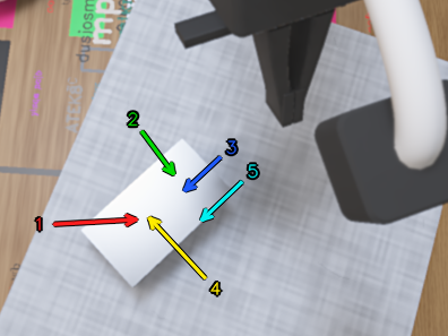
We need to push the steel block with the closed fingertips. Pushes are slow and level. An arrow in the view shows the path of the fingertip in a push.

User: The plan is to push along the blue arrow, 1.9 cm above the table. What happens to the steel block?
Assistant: It slides along with almost no turn.
